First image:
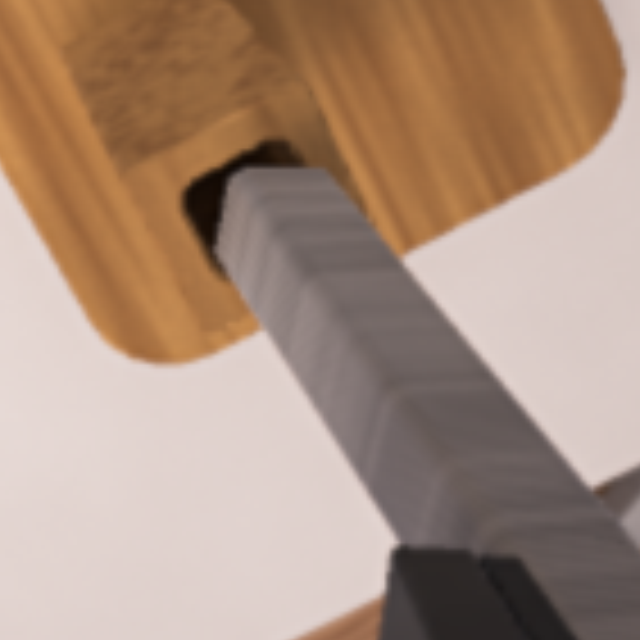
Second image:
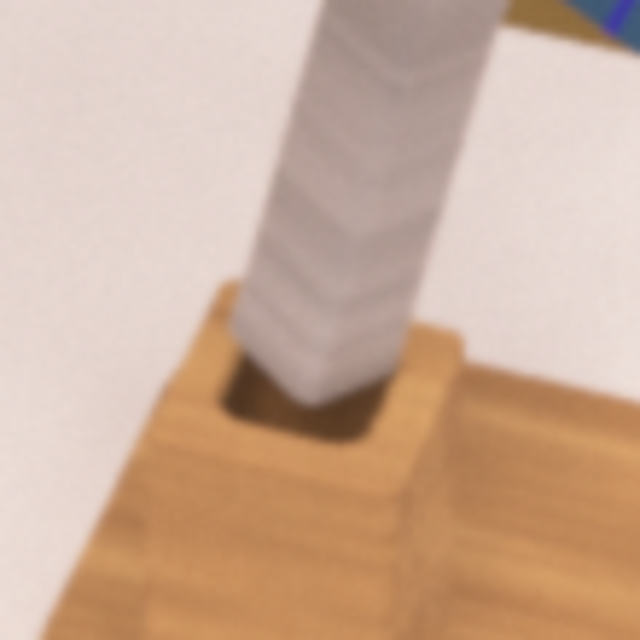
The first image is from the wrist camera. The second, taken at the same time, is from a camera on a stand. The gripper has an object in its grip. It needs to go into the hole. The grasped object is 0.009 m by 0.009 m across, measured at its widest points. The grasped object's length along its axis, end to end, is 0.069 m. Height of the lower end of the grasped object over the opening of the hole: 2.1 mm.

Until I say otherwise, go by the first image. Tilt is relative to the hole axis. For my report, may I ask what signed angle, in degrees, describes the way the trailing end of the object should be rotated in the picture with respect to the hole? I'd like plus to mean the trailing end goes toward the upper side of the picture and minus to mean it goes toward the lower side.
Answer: +8°
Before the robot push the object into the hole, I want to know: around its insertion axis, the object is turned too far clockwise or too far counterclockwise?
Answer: Too far clockwise
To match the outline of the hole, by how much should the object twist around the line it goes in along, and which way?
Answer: Anticlockwise, 33°.
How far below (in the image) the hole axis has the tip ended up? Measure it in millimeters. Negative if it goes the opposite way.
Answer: -0.6
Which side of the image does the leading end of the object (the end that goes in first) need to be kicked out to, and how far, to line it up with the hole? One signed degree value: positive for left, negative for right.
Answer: -6°
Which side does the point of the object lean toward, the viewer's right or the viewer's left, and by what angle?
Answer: The viewer's left, 6°
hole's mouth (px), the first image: (255, 212)
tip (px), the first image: (272, 214)
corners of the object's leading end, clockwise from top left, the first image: (230, 167), (333, 166), (313, 260), (212, 262)
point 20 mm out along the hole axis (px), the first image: (331, 323)
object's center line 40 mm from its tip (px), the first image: (527, 565)
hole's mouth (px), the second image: (309, 380)
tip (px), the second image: (312, 346)
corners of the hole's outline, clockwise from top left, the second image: (259, 315), (403, 350), (360, 446), (213, 410)
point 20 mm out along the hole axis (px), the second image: (320, 149)
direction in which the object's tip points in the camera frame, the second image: [-0.17, 0.80, 0.58]
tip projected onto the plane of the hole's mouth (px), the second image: (311, 370)
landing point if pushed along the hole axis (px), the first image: (265, 205)
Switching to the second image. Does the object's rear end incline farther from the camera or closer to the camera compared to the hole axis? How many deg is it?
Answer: closer, 1 degree
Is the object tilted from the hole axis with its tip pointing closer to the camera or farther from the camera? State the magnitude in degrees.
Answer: farther, 1 degree
